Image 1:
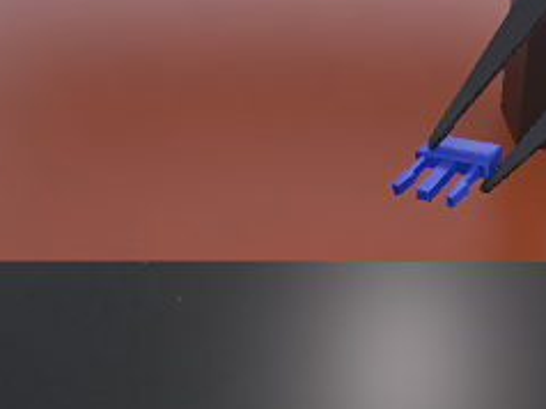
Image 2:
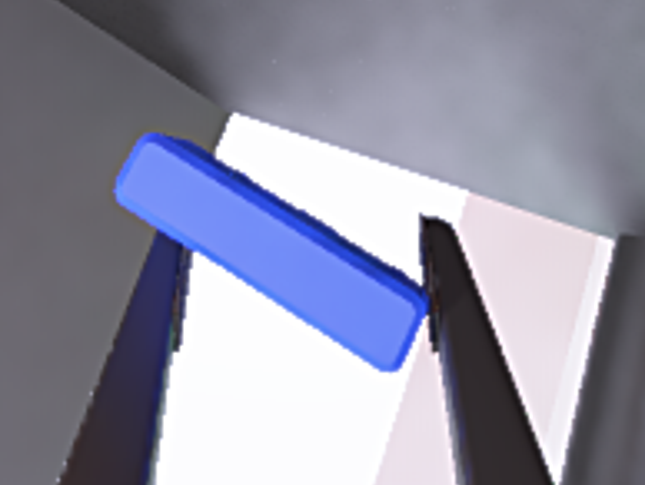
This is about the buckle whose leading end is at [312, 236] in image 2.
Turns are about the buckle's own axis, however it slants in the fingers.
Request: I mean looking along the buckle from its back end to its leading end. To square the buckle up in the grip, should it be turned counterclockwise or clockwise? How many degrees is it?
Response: 29° counterclockwise

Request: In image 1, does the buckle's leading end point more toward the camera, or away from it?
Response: Toward
